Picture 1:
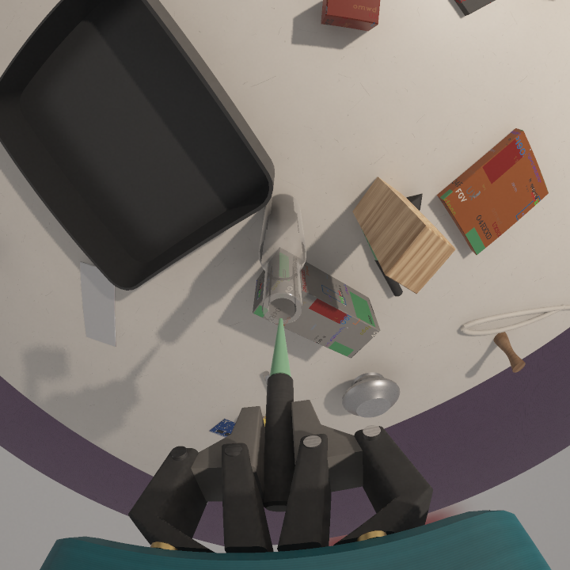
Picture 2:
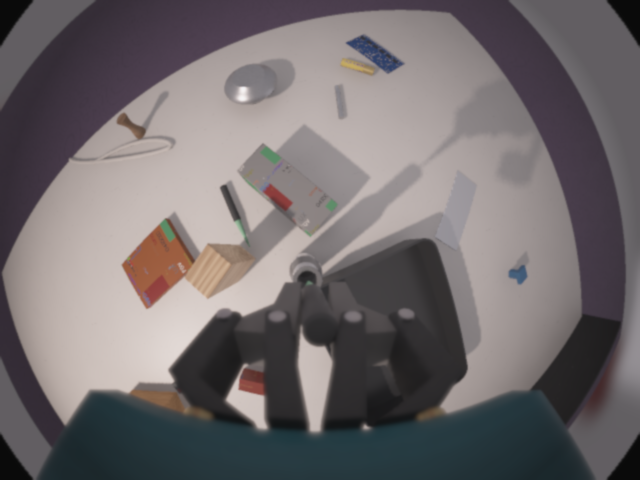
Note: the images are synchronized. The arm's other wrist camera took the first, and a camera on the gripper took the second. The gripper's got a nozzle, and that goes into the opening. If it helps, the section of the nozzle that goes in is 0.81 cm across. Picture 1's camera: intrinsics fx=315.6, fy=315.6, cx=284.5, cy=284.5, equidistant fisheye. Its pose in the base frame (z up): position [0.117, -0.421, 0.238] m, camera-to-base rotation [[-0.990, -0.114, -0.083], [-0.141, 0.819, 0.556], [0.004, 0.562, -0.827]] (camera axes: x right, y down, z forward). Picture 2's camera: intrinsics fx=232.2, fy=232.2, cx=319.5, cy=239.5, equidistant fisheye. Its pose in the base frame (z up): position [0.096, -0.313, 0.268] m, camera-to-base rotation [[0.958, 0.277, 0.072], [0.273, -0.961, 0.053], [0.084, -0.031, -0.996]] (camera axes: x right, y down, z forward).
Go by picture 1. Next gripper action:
It's lined up and straight, so slide it straight in.
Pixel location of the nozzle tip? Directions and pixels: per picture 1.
[280, 319]
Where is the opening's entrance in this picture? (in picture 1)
[282, 309]
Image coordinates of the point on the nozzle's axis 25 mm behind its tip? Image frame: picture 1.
[280, 361]
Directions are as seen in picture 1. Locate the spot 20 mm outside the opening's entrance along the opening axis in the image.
[282, 340]
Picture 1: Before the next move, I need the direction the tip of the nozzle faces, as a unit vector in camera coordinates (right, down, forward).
[0.00, -0.56, 0.83]
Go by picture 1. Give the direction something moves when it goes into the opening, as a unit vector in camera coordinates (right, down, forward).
[0.00, -0.56, 0.83]
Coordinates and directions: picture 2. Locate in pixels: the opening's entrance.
[307, 280]
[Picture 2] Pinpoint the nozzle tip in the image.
[308, 282]
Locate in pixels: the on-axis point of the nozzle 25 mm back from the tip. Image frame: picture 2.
[310, 290]
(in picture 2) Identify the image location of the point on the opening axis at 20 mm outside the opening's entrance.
[308, 286]
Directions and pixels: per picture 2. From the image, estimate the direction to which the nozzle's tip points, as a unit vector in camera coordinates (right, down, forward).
[-0.08, 0.03, 1.00]
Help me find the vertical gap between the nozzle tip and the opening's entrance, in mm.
6.9
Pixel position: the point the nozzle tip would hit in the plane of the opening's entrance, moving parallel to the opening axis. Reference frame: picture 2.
[308, 280]
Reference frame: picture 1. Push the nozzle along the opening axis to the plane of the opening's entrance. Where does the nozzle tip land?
[280, 309]
